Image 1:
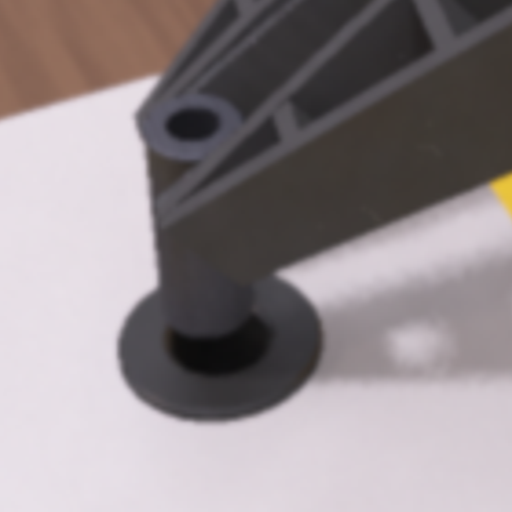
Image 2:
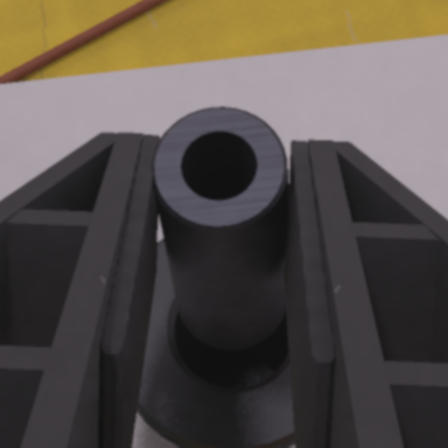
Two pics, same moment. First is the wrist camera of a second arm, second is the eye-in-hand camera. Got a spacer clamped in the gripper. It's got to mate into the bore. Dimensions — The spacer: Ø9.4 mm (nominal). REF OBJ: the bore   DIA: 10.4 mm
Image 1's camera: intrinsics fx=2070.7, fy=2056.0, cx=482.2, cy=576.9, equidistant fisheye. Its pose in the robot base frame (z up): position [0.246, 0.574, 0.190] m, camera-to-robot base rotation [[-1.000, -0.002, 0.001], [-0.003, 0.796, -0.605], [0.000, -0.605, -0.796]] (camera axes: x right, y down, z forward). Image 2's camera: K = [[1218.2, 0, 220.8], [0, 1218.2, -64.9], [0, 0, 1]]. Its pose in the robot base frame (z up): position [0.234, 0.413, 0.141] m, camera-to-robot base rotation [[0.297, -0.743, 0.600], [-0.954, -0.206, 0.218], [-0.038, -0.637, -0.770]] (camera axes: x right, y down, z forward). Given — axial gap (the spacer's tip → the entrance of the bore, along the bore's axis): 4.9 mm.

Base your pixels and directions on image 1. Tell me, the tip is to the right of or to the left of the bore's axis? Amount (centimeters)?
left, 0.08 cm
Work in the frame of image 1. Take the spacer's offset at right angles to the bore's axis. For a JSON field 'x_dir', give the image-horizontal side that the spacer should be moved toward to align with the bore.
right
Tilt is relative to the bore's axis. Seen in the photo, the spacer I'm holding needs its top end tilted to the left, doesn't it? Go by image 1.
Yes
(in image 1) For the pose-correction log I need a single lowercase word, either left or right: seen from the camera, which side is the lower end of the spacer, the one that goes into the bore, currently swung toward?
left
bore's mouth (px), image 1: (219, 335)
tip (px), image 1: (207, 303)
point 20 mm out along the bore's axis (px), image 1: (199, 191)
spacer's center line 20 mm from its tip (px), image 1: (195, 153)
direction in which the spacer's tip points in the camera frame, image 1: [-0.04, 0.61, 0.79]
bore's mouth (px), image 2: (233, 325)
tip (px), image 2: (232, 293)
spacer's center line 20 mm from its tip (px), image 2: (221, 188)
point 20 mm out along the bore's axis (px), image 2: (225, 219)
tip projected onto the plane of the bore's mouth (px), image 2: (233, 317)
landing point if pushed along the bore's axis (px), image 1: (211, 337)
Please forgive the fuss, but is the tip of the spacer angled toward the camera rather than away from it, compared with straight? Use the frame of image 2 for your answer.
No
